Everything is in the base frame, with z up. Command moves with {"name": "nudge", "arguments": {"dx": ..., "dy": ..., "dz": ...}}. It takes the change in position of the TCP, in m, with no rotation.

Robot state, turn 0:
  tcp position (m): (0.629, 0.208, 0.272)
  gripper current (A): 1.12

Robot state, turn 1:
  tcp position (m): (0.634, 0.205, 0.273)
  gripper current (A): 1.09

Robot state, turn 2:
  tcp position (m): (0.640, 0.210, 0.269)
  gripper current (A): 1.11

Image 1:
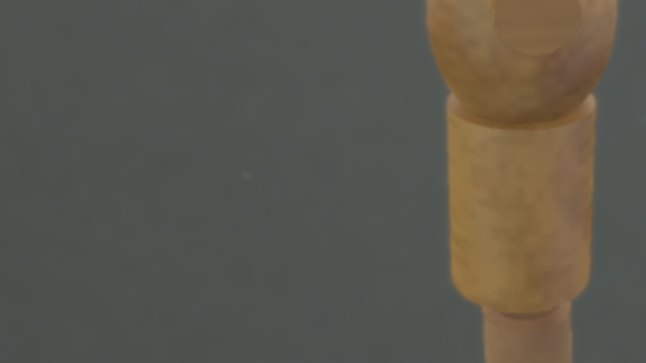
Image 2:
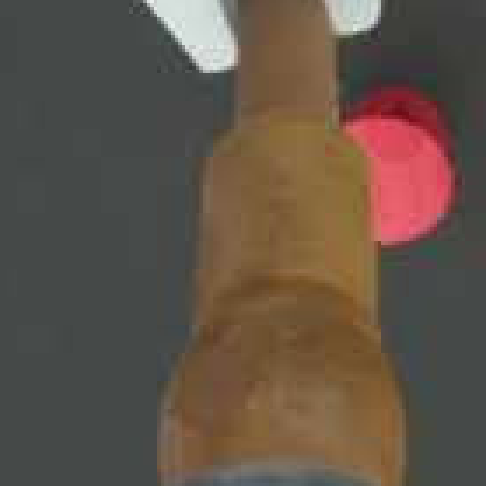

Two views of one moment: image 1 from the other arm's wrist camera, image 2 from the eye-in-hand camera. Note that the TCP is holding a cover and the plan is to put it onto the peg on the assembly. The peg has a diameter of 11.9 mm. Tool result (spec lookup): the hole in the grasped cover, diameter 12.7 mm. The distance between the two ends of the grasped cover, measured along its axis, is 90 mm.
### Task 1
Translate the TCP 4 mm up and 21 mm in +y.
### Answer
{"name": "nudge", "arguments": {"dx": 0.000, "dy": 0.021, "dz": 0.004}}
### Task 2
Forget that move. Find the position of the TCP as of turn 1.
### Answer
(0.634, 0.205, 0.273)
